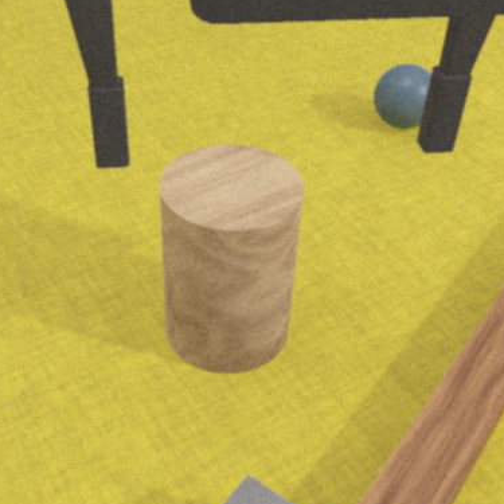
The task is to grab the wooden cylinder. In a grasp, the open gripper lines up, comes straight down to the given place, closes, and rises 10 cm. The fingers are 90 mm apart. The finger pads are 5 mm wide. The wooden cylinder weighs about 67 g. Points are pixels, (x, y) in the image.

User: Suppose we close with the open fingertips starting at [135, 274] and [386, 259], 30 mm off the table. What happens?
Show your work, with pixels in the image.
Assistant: Way in: clear.
The fingers overlap it by 37 mm from their tips.
Width at the pads: 45 mm
Once gripped, the pads press on it head-on.
Weight: about 67 g
Center of mass: [229, 260], 1 mm horizontally from the middle of where it's gripped
The pads can hold that.
Answer: It's held firmly, and lifts cleanly.
